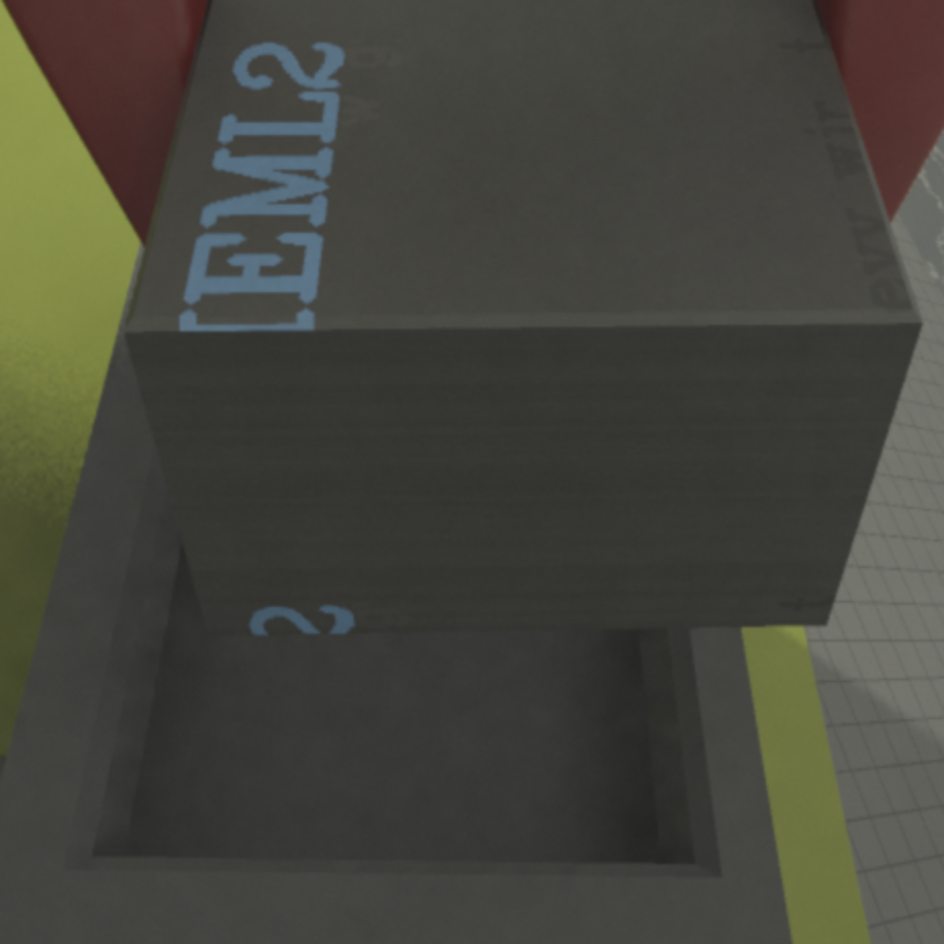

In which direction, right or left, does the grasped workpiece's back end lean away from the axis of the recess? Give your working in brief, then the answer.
Leading end at (512, 395)
30 mm back along its center line: (515, 165)
If it were straight, that would be at (542, 165)
The difference has a component of 27.5 px left
At about 11.91 px/mm, that's 27.5 / 11.91 = 2.3 mm
Its back end leans asin(2.3 / 30) = 4° that way, so its leading end points right
=> left

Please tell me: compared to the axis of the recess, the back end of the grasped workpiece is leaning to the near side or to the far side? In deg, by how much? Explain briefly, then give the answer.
Leading end at (512, 395)
30 mm back along its center line: (515, 165)
If it were straight, that would be at (542, 165)
The difference has a component of 1.5 px to the near side
At about 7.69 px/mm, that's 1.5 / 7.69 = 0.2 mm
Its back end leans asin(0.2 / 30) = 0° that way
=> 0°

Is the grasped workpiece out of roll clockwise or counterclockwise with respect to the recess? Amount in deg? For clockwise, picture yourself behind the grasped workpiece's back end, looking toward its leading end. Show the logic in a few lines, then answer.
Across its leading end, its midline runs from (253, 398) to (768, 392)
Matched to the recess, that would run from (253, 398) to (768, 392)
So it's rolled about 0°
=> 0°

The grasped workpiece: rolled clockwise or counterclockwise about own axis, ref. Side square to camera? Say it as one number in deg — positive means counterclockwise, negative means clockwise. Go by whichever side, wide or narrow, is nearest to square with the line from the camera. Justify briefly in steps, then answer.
Across its leading end, its midline runs from (253, 398) to (768, 392)
Square to the camera, that would run from (255, 392) to (769, 399)
So it's rolled about 2° counterclockwise
=> 2

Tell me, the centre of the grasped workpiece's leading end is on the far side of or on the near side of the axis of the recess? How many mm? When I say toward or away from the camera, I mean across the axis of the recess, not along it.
5.0 mm to the far side
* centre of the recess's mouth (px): (409, 585)
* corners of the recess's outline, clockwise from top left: (185, 375), (643, 393), (698, 855), (88, 847)
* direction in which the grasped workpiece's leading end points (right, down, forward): [-0.01, 0.73, 0.68]
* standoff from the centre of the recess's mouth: 27.8 mm
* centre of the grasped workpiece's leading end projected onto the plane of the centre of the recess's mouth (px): (491, 553)
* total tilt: 4°
